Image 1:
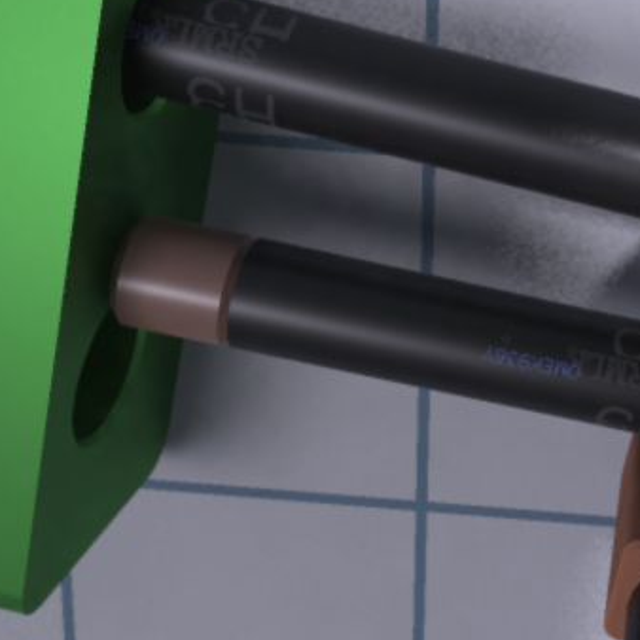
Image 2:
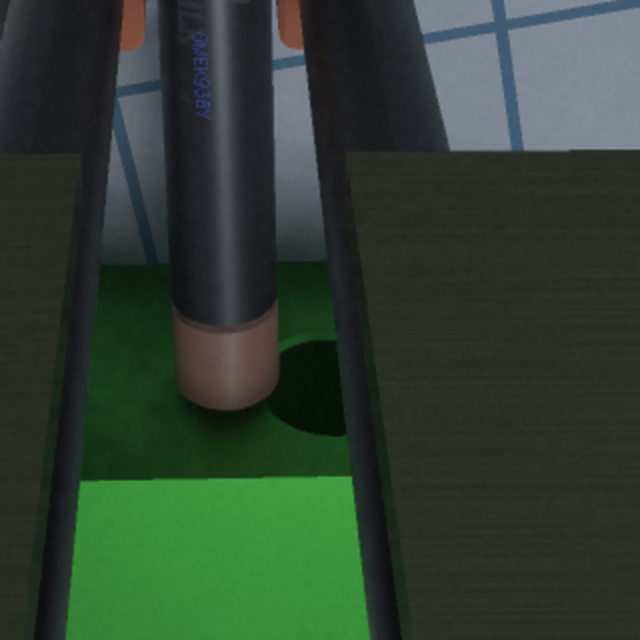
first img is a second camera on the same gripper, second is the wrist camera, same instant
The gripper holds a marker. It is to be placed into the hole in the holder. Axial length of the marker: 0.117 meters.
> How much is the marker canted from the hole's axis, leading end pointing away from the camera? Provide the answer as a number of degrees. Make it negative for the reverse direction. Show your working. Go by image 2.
If it were straight, the marker would be seen about 49° from end-on
It's seen about 50° from end-on
Its back end leans 50 - 49 = 1° further from the camera, so its leading end points nearer to the camera
Answer: -1
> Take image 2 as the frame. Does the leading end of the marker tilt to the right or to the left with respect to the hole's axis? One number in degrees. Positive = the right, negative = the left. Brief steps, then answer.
Leading end at (227, 381)
30 mm back along its center line: (219, 143)
If it were straight, that would be at (225, 148)
The difference has a component of 7.0 px to the left
At about 9.91 px/mm, that's 7.0 / 9.91 = 0.7 mm
Its back end leans asin(0.7 / 30) = 1° that way, so its leading end points to the right
Answer: 1
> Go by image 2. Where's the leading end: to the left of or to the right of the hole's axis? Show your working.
Leading end at (227, 381), hole at (330, 381)
Gap along the axis ≈ 0.3 mm
Pushed straight in, it lands at (227, 384)
Its miss has a component of 103.8 px to the left
Scale that way ≈ 9.25 px/mm
Offset = 103.8 / 9.25 = 11.2 mm
Answer: Left
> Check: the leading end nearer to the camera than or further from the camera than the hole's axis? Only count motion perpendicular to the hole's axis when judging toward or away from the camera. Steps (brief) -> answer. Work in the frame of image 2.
Image 2: leading end at (227, 381), hole at (330, 381)
Image 1: leading end at (129, 267), hole at (111, 367)
Let g be the gap along the axis, d the offset away from image 2's camera, and s the offset to the right in image 2
s ≈ -11.2 mm
In image 2 it looks -0.6 mm out along the axis: 0.75 g + 0.66 d + 0.03 s = -0.6
In image 1 it looks -1.4 mm out along the axis: 0.95 g + 0.28 d + 0.13 s = -1.4
Solving: g = 0.3 mm, d = -0.7 mm
Answer: Nearer
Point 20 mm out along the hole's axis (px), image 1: (304, 414)
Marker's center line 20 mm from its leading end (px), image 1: (328, 310)
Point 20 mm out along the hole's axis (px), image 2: (335, 229)
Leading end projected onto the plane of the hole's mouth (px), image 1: (126, 266)
